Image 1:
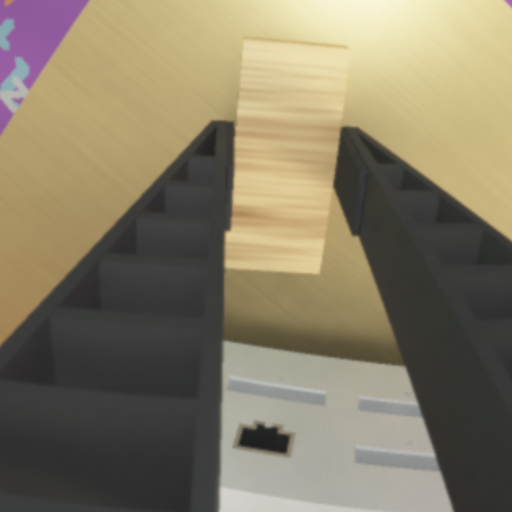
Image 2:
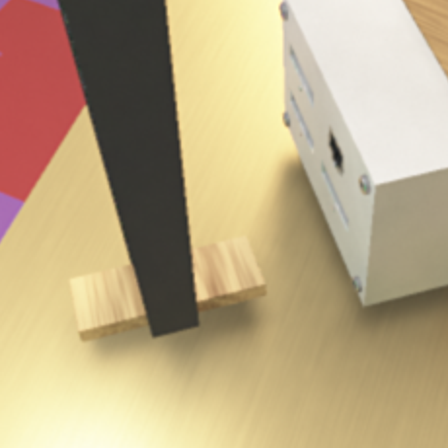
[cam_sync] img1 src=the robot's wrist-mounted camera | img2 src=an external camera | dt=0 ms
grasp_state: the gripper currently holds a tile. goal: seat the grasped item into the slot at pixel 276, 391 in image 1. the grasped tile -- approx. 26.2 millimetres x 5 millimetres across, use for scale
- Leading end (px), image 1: [271, 267]
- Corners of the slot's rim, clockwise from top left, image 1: [230, 377], [325, 392], [323, 404], [226, 388]
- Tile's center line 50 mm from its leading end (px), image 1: [291, 88]
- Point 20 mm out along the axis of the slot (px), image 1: [284, 332]
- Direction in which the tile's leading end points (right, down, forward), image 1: [-0.07, 0.96, 0.26]
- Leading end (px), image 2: [256, 264]
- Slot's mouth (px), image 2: [334, 195]
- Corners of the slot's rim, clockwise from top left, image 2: [321, 161], [347, 219], [347, 230], [321, 172]
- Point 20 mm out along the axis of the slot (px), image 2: [276, 209]
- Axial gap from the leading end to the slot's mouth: 29.4 mm
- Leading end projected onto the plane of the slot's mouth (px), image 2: [339, 243]
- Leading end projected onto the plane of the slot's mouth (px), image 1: [261, 352]
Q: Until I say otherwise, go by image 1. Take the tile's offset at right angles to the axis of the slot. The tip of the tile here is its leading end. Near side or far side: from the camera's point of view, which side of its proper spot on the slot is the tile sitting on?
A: Far side
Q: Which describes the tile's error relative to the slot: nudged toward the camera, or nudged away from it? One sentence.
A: It's nudged away from the camera.
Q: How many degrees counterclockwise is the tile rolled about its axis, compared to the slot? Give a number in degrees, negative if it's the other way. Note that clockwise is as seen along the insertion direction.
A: 12
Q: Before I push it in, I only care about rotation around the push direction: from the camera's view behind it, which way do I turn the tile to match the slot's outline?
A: Clockwise
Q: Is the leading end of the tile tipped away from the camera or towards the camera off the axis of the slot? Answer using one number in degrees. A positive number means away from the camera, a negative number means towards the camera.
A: -1
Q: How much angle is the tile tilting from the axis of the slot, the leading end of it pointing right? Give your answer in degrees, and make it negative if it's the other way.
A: -1
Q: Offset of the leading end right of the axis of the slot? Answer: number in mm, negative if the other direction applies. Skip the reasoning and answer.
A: -5.8
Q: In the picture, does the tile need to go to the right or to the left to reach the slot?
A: It needs to go to the right.
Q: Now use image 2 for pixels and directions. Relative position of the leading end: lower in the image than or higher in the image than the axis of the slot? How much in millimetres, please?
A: Lower, 16.0 mm
